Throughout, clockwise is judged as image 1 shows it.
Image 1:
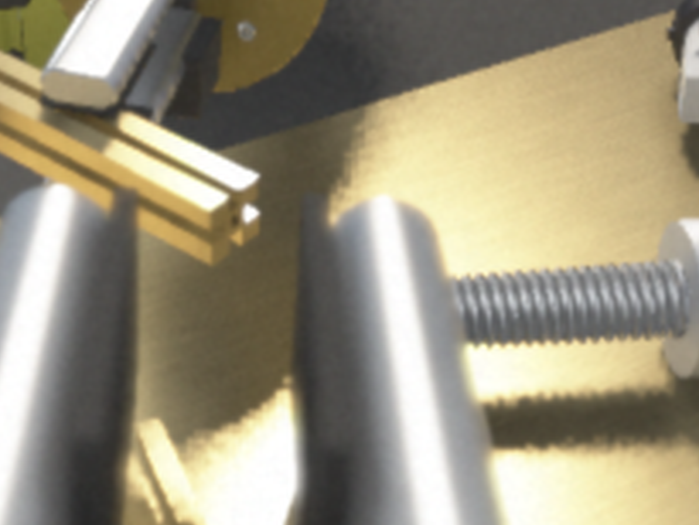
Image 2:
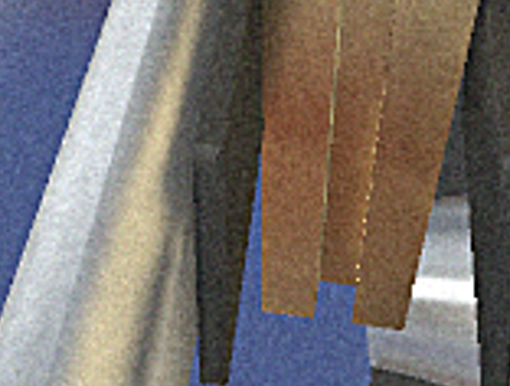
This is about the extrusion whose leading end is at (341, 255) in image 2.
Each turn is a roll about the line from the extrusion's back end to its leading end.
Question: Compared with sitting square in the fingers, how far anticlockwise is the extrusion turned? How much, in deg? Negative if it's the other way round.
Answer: +5
